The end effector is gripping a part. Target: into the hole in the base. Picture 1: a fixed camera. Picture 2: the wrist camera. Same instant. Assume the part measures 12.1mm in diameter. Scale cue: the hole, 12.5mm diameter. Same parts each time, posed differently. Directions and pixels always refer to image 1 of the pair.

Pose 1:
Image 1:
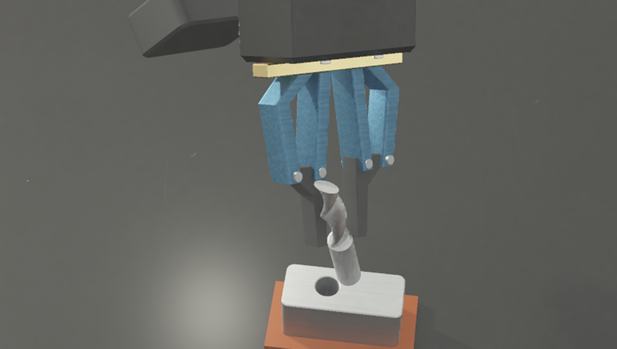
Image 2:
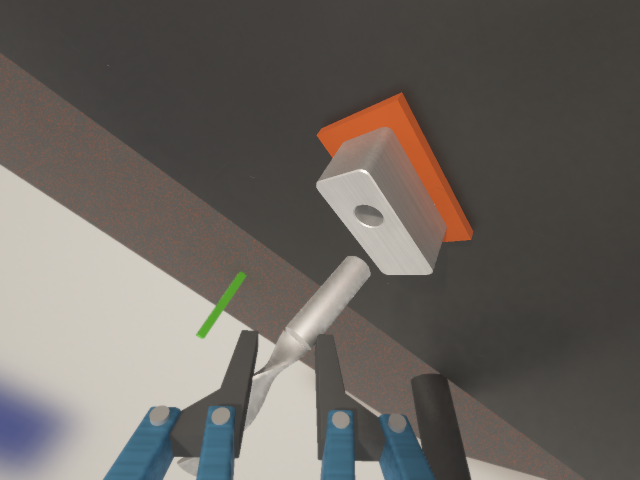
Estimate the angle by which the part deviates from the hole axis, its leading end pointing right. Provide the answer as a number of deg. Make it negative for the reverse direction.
8.0

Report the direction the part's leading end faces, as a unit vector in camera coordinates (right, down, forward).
[0.14, 0.51, 0.85]

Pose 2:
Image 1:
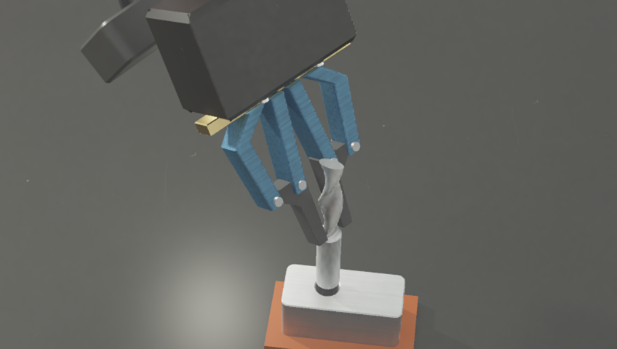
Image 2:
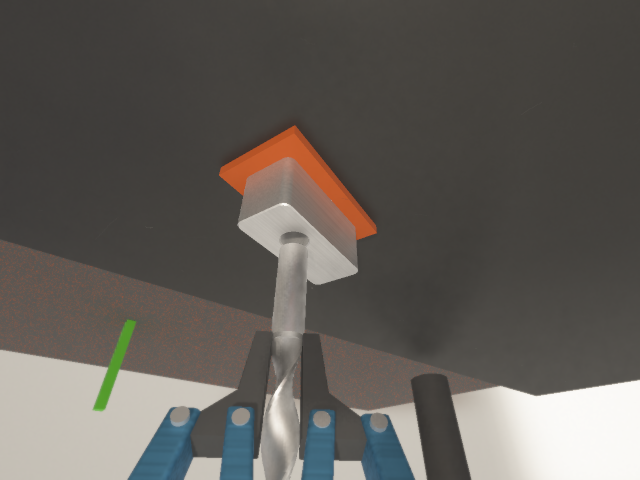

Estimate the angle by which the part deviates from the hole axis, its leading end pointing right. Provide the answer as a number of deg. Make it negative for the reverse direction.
0.0

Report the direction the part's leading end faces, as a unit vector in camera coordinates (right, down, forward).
[-0.01, 0.67, 0.74]

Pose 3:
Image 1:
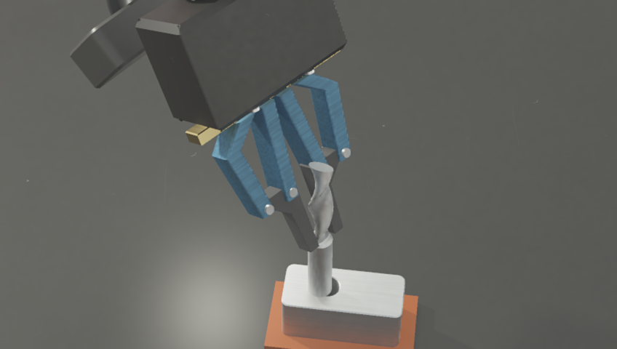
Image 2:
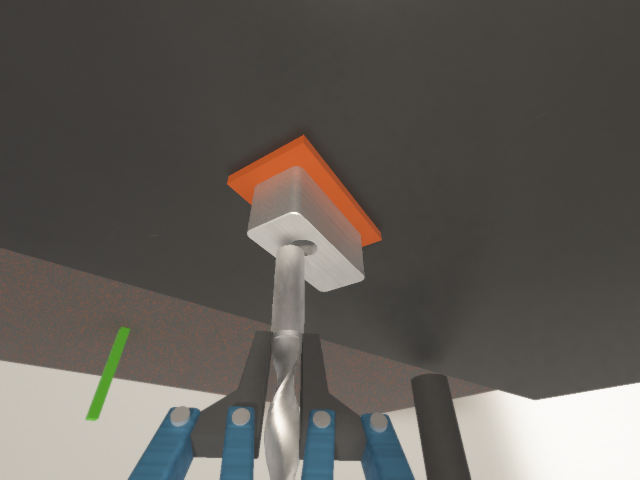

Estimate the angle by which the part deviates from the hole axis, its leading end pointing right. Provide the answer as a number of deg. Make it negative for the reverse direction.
0.6

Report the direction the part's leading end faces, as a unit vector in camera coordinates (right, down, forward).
[0.00, 0.70, 0.71]

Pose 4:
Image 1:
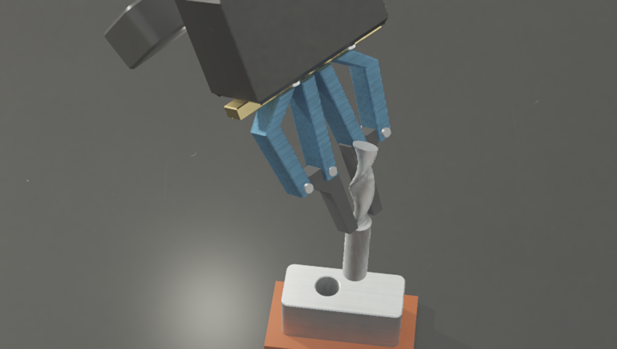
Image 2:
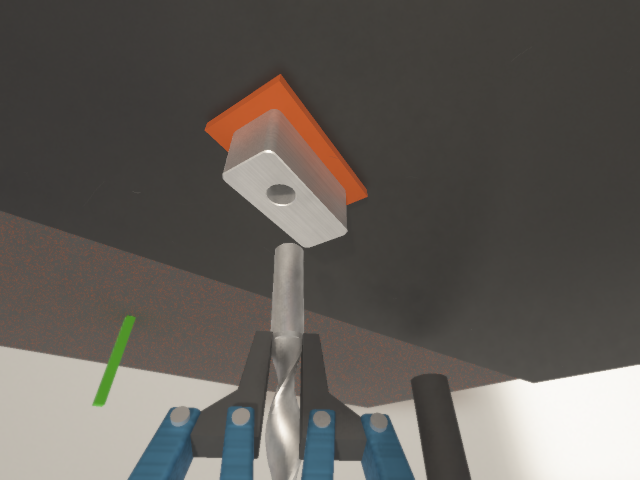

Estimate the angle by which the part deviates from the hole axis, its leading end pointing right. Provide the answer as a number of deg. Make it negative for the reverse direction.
-1.0

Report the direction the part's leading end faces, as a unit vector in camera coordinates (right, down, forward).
[-0.03, 0.70, 0.71]
